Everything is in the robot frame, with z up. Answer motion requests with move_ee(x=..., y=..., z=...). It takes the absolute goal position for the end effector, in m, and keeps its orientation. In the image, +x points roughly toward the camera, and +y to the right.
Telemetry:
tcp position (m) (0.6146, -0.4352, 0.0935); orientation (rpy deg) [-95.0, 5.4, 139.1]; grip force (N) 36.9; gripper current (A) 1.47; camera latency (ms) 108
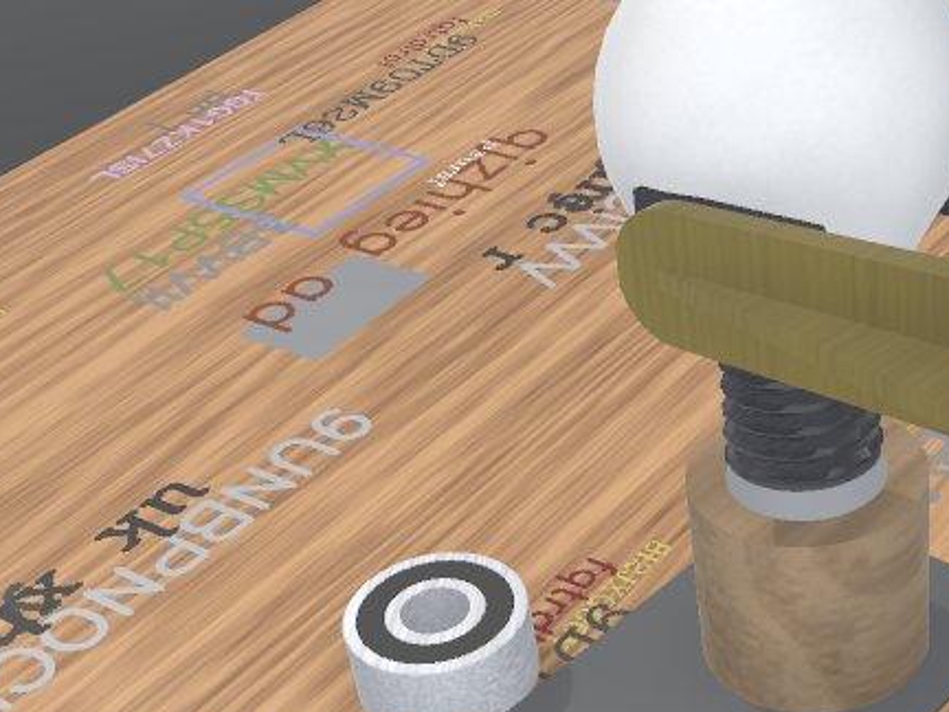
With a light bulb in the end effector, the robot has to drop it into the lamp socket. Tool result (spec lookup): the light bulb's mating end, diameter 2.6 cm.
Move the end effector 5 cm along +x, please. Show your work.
Now at (0.6146, -0.4352, 0.0935)
Move by (0.0500, 0.0000, 0.0000)
x: 0.6146 + 0.0500 = 0.6646
y: -0.4352 + 0.0000 = -0.4352
z: 0.0935 + 0.0000 = 0.0935
Answer: move_ee(x=0.6646, y=-0.4352, z=0.0935)

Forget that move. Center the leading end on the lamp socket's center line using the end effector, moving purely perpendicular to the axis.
move_ee(x=0.6041, y=-0.4348, z=0.0935)
